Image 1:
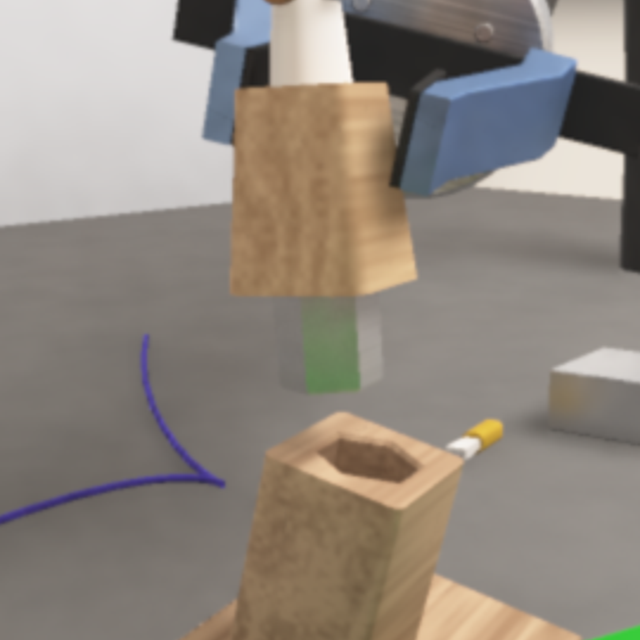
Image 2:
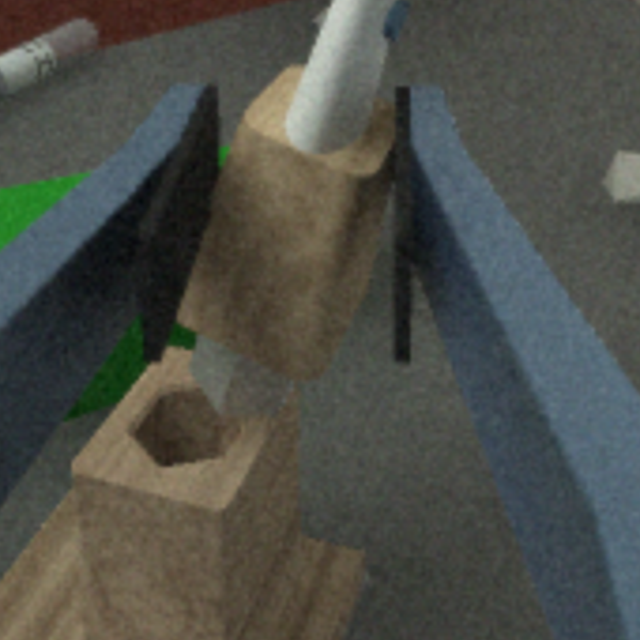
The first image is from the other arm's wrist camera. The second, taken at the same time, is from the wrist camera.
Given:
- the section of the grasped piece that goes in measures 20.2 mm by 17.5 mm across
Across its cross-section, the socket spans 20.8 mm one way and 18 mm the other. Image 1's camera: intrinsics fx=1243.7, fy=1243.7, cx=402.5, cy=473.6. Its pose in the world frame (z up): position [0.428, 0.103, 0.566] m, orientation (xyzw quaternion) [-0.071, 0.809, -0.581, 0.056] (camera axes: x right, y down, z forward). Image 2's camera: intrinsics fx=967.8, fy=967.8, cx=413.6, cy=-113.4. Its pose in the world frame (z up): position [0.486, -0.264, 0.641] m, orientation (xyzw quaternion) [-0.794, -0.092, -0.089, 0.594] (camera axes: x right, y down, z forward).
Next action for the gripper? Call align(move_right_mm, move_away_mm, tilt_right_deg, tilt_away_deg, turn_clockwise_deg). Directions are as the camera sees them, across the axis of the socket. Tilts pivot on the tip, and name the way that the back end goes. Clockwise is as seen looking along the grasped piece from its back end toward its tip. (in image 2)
align(-9.5, 4.7, -15, 10, 0)
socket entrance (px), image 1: (368, 456)
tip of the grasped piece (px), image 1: (331, 384)
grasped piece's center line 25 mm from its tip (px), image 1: (323, 254)
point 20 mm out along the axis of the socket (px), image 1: (390, 362)
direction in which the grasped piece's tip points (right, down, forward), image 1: [0.05, 0.96, 0.27]
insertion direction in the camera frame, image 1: [-0.22, 0.89, 0.41]
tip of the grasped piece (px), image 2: (244, 375)
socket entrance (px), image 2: (191, 419)
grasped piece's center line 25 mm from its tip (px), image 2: (280, 265)
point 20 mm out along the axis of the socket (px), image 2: (187, 323)
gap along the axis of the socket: 12 mm
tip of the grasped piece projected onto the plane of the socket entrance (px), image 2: (246, 431)
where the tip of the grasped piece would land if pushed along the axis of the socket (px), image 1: (320, 438)
